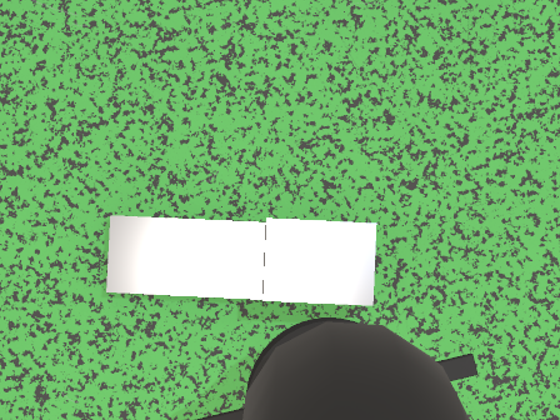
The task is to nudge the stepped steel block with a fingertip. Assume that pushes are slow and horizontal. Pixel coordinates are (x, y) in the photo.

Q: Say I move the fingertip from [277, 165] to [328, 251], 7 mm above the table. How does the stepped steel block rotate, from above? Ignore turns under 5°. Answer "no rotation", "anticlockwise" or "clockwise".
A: clockwise
